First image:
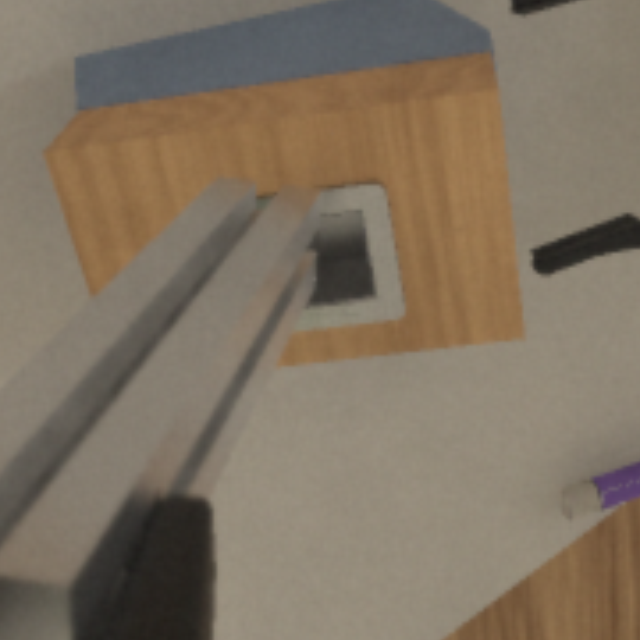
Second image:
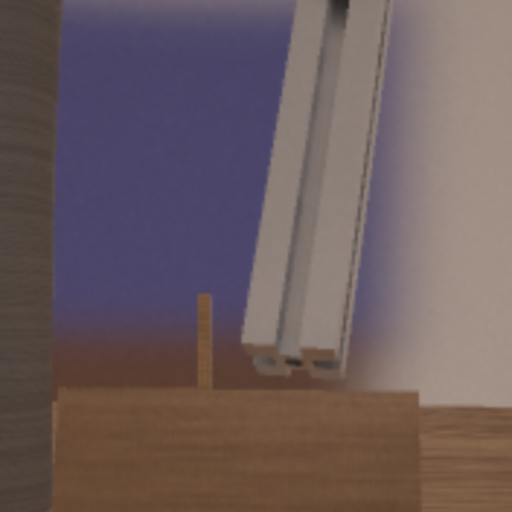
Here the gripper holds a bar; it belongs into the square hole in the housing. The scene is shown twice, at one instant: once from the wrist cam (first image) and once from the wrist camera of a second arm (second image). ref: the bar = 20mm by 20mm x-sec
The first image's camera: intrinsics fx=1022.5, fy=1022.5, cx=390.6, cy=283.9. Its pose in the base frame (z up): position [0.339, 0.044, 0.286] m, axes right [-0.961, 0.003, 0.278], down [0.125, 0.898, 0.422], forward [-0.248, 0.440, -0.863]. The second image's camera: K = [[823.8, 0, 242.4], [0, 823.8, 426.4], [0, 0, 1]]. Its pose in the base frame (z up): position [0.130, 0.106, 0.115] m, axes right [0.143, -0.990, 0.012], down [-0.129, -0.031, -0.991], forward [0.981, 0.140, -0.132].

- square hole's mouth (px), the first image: [320, 262]
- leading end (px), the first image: [267, 232]
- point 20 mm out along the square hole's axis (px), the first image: [311, 309]
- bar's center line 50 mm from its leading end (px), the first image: [192, 337]
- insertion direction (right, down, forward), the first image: [0.03, -0.48, 0.88]
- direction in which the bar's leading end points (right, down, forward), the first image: [0.11, -0.36, 0.93]
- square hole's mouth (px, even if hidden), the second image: [223, 423]
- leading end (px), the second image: [294, 362]
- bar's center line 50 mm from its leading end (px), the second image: [323, 163]
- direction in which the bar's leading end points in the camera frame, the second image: [-0.15, 0.96, -0.24]
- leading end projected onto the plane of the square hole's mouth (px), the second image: [294, 429]
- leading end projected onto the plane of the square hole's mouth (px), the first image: [277, 200]
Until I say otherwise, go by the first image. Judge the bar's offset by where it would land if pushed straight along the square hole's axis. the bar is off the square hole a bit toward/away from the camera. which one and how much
toward, 11.6 mm
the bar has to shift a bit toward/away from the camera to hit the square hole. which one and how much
away, 11.6 mm
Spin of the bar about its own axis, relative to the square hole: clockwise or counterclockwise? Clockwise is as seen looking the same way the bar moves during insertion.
clockwise
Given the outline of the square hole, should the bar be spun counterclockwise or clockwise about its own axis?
counterclockwise
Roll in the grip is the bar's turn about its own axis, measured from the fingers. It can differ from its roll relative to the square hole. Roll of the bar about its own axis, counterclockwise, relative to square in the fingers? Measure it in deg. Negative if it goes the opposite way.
-3
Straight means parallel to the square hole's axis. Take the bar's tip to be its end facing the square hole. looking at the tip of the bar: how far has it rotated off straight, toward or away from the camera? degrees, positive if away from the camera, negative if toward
+6°
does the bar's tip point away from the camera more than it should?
yes
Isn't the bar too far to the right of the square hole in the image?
No
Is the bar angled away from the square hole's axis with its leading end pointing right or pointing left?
right
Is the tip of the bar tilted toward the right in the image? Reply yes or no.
yes
